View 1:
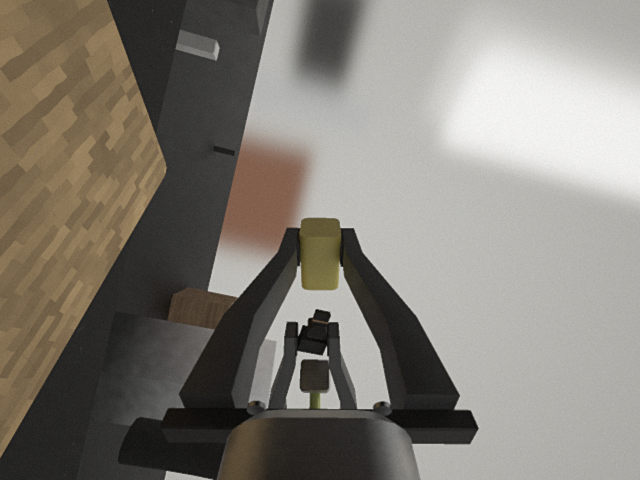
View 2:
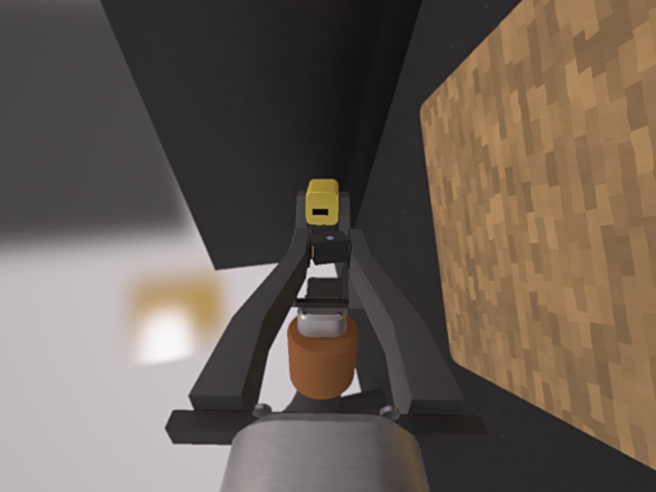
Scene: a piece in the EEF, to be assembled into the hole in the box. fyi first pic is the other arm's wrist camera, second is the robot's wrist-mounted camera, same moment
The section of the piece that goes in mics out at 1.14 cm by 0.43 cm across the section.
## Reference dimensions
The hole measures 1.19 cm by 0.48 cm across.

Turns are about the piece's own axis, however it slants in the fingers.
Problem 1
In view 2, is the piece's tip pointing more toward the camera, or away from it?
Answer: Away

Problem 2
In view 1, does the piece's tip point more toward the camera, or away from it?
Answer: Toward

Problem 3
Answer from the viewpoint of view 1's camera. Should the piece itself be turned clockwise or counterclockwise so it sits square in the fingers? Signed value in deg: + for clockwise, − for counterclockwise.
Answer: 0
